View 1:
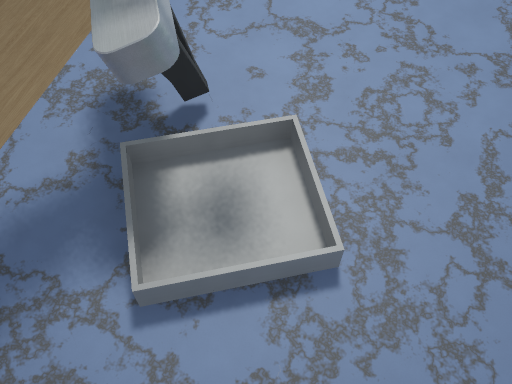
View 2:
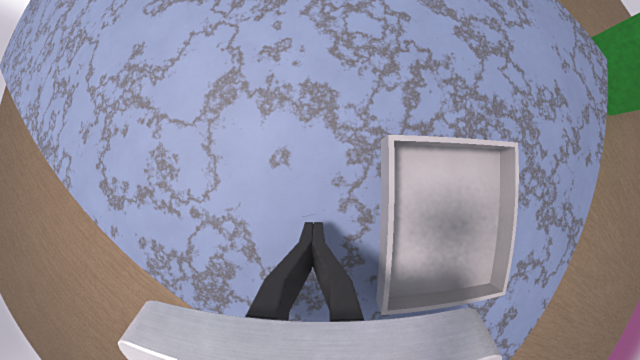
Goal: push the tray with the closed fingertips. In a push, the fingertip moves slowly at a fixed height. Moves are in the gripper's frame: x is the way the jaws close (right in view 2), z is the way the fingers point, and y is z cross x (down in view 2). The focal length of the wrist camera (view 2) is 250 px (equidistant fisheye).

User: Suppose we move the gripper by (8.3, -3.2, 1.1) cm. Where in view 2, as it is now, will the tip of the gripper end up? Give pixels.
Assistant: (423, 188)

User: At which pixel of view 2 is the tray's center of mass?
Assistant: (451, 223)

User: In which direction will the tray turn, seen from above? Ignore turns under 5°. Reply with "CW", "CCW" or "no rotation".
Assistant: CW
